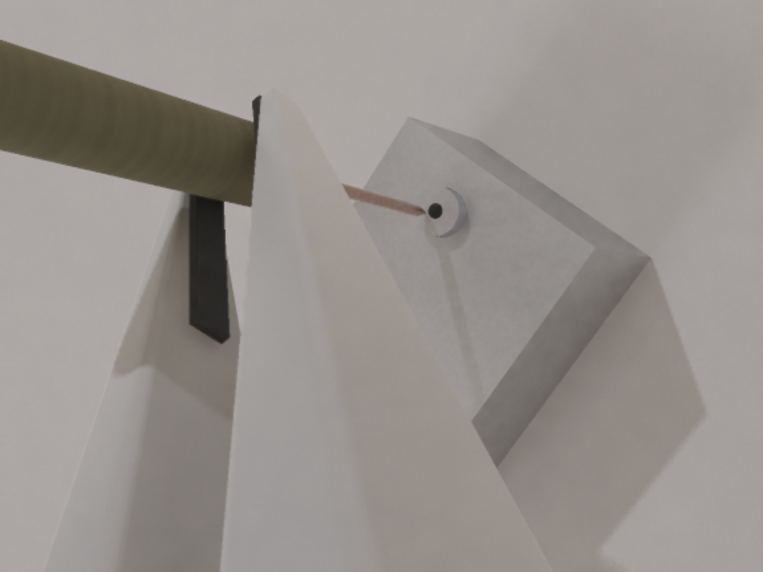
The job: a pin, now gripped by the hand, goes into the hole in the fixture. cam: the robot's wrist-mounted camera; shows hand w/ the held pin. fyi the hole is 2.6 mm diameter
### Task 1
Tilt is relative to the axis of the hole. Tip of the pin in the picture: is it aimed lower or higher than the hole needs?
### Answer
lower
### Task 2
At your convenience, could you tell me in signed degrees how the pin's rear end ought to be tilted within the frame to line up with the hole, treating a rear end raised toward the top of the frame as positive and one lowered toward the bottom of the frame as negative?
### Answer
-2°
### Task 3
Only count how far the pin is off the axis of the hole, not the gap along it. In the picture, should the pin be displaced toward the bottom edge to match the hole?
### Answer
No
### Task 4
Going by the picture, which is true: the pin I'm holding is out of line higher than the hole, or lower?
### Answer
lower
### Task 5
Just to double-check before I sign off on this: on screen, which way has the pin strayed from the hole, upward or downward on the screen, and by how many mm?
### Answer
Downward, 0.7 mm
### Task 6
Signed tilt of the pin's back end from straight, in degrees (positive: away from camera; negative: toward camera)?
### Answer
+3°
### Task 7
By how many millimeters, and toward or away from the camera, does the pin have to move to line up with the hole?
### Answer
1.6 mm toward the camera.
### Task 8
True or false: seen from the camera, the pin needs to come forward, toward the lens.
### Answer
True
